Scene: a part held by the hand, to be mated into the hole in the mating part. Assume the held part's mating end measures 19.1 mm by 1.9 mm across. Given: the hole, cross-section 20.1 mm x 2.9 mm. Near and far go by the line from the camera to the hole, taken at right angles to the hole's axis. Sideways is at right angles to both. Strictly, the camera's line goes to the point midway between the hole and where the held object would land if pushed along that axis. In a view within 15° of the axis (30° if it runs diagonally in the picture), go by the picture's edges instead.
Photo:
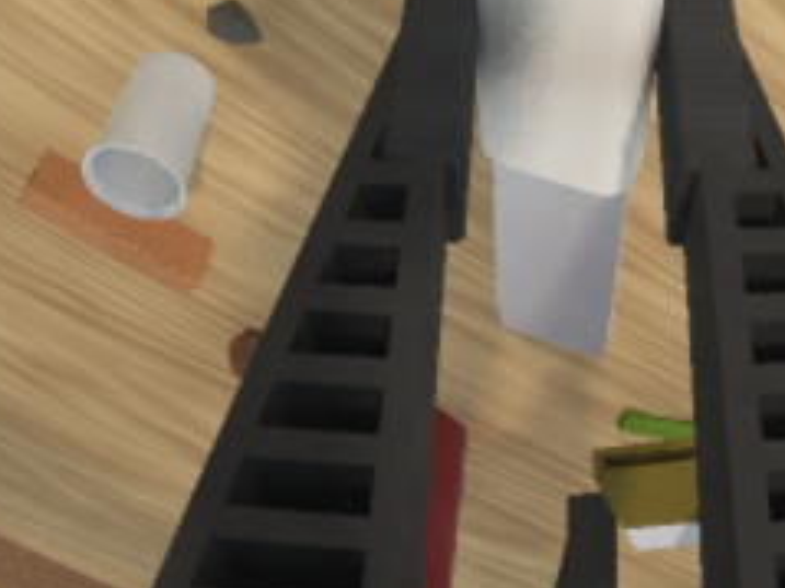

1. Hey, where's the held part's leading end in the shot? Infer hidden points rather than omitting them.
[552, 340]
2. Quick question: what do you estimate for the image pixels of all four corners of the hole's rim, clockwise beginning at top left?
[602, 456], [697, 444], [698, 457], [602, 468]
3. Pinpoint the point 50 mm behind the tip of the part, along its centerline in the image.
[561, 157]
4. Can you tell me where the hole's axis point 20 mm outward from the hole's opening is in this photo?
[629, 416]
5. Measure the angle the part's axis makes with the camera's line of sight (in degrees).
29°
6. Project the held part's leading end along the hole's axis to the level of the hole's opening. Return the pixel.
[622, 471]
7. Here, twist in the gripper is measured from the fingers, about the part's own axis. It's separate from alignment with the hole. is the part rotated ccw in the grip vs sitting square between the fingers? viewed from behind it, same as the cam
no
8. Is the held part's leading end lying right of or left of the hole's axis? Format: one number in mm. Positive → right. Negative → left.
-6.3
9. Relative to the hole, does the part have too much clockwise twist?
Yes.
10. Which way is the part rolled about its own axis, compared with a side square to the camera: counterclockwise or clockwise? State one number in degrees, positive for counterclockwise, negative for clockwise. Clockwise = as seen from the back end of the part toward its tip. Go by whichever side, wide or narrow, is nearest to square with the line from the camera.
-19
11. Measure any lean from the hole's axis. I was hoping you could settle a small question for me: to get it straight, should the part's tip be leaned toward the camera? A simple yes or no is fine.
Yes
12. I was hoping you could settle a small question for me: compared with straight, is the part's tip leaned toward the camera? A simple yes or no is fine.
No
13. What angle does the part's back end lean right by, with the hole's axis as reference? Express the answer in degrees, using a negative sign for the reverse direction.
15
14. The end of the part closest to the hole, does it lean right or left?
It leans left.
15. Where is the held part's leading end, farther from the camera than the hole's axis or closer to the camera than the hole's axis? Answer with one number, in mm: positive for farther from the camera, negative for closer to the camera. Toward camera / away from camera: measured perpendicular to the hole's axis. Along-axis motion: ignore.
-0.2
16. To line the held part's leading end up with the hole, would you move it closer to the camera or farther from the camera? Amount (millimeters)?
Farther, 0.2 mm
